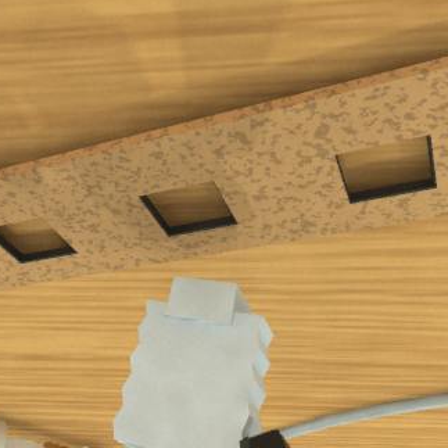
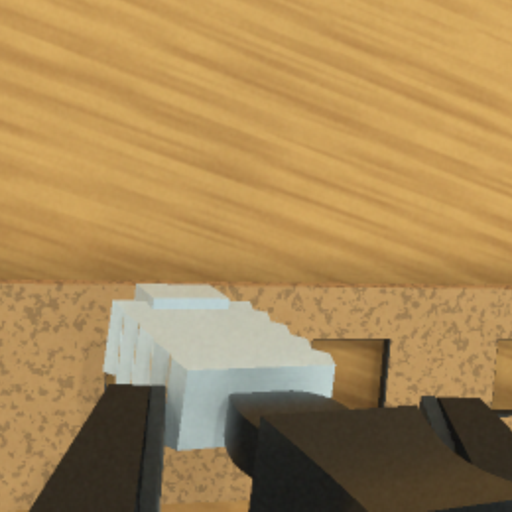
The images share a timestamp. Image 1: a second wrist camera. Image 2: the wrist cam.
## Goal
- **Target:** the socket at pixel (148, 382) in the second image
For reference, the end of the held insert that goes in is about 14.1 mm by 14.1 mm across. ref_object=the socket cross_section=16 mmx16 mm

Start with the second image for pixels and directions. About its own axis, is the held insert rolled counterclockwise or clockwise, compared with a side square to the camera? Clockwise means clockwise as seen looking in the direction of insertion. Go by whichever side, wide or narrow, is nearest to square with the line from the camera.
Counterclockwise
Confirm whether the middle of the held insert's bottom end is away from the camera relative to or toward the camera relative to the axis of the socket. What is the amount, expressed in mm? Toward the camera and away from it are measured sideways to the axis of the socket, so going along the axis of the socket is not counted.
Toward, 14.5 mm
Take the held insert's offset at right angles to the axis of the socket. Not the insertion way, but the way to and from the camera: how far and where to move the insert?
14.5 mm farther from the camera
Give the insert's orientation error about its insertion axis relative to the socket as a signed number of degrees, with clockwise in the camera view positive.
4°
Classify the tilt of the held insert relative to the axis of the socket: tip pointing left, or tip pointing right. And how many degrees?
Left, 13 degrees
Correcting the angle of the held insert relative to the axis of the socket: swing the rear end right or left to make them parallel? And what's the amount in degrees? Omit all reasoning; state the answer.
Left, 13 degrees
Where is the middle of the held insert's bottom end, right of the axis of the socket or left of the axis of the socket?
Right
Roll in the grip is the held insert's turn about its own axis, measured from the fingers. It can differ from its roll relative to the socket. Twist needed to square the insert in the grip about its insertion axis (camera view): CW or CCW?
CCW
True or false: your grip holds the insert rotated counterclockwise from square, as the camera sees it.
False
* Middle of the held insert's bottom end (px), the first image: (213, 292)
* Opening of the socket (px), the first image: (189, 210)
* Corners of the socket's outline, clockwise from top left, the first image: (140, 197), (212, 181), (236, 223), (169, 236)
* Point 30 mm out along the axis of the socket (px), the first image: (186, 352)
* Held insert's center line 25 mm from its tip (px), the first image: (189, 416)
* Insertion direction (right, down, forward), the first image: [0.05, -0.72, 0.69]
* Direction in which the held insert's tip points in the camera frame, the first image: [0.25, -0.78, 0.57]
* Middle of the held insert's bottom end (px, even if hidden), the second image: (166, 323)
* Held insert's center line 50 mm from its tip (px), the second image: (336, 473)
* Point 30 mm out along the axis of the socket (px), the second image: (178, 476)
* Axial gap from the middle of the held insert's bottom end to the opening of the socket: 11.0 mm
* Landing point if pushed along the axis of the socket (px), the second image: (156, 299)
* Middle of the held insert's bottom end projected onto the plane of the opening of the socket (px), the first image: (213, 247)
